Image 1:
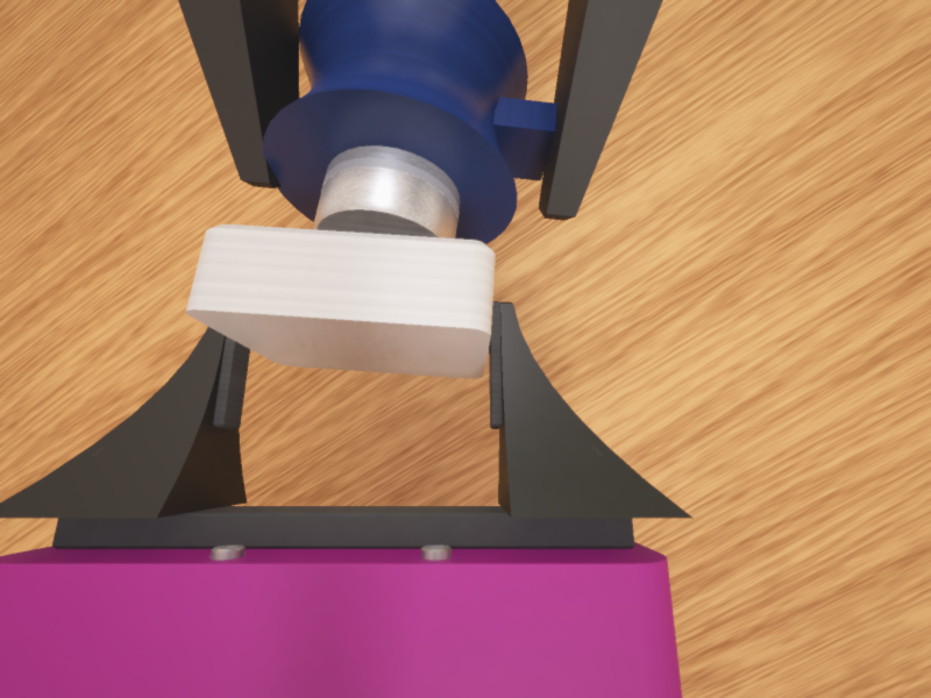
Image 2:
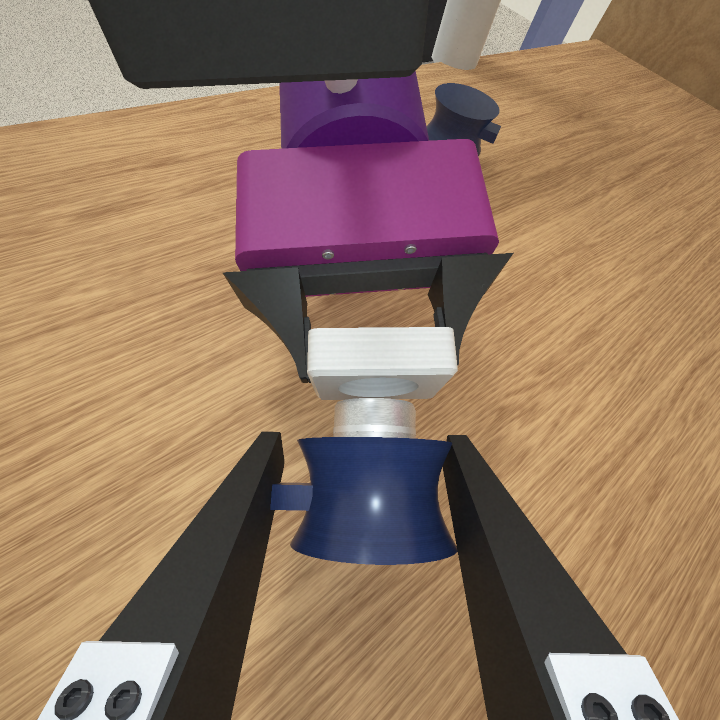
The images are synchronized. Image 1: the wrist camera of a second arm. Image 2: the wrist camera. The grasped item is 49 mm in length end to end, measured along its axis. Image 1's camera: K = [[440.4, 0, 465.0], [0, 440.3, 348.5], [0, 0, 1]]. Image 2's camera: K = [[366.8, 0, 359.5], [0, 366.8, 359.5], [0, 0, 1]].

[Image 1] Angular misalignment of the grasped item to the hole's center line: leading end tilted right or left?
left
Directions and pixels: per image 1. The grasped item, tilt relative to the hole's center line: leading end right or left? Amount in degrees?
3° left
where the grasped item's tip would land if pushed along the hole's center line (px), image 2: (374, 388)
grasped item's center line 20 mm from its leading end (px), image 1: (397, 175)
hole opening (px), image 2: (378, 388)
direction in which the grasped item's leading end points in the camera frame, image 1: [-0.11, 0.95, -0.30]
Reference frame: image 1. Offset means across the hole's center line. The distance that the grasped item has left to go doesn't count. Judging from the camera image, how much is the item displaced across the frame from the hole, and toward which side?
1.5 mm toward the right
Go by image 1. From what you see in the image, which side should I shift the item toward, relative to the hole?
The left
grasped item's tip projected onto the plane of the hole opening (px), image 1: (380, 275)
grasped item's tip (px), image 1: (384, 249)
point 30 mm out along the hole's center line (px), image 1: (389, 161)
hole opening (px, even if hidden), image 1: (373, 275)
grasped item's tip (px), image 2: (374, 404)
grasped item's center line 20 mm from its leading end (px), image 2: (374, 457)
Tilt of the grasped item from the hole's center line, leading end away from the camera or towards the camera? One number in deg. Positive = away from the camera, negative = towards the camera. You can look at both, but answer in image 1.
-2
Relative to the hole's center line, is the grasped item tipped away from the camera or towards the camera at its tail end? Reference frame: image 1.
away
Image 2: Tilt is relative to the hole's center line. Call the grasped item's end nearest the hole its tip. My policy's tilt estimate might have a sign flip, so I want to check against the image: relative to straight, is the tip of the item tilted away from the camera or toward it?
The tip is tilted toward the camera.
